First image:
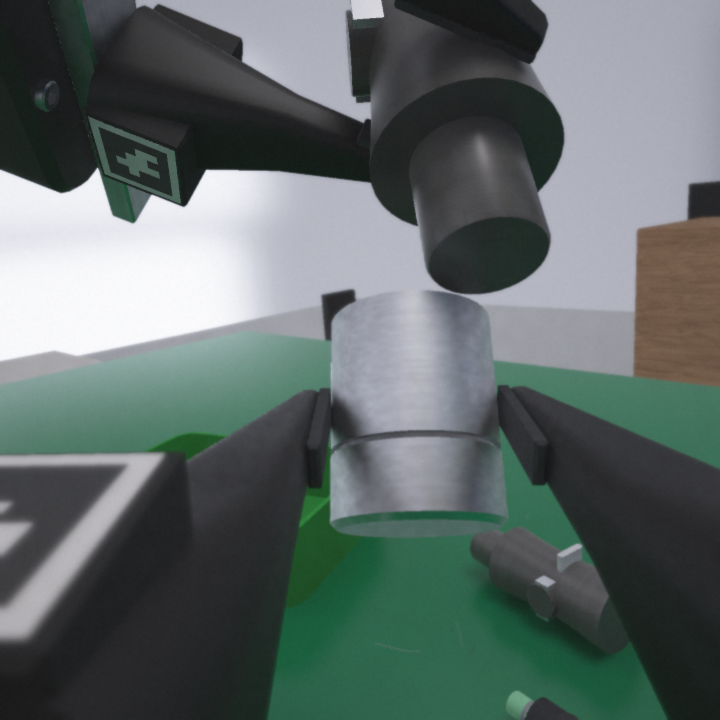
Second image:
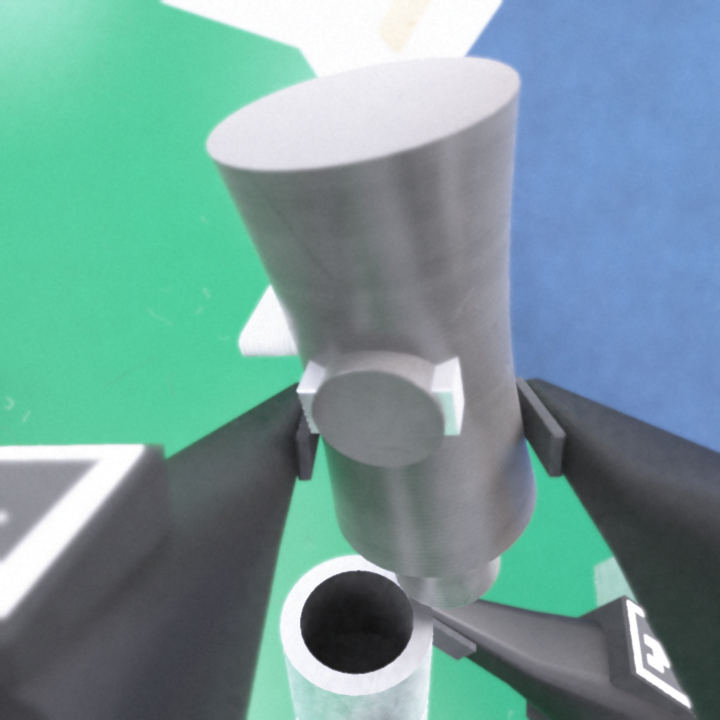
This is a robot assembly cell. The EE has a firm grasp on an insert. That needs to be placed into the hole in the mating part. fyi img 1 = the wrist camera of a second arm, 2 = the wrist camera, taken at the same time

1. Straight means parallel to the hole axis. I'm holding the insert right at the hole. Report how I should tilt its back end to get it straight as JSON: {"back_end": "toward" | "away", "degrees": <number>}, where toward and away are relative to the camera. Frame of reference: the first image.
{"back_end": "toward", "degrees": 8.3}
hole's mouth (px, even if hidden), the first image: (409, 326)
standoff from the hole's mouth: 3.8 mm
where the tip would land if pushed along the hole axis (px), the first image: (491, 285)
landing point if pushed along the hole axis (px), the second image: (445, 577)
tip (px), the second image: (446, 562)
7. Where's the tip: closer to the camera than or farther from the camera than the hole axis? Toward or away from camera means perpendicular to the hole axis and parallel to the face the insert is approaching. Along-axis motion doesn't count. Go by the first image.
closer
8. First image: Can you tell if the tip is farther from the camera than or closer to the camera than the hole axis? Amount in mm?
10.5 mm closer
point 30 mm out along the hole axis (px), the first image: (402, 154)
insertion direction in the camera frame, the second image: [0.03, 0.82, 0.58]
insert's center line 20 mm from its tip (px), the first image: (462, 149)
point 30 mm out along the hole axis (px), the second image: (349, 472)
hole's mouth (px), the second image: (356, 618)
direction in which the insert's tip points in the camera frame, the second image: [0.19, 0.78, 0.60]
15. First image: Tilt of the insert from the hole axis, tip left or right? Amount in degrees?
5.6° right
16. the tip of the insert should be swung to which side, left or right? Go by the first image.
left
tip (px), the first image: (488, 258)
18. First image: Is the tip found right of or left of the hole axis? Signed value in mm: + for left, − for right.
-11.0
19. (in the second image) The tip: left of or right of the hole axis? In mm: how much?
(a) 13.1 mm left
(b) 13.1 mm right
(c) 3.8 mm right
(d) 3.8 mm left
b
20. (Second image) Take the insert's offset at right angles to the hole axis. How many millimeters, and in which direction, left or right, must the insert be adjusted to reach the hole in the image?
13.1 mm, left
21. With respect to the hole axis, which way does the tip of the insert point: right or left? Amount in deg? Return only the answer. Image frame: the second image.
9.5° right
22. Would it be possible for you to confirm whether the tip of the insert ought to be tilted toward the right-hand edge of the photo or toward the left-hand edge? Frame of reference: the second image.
It ought to be tilted toward the left-hand edge.
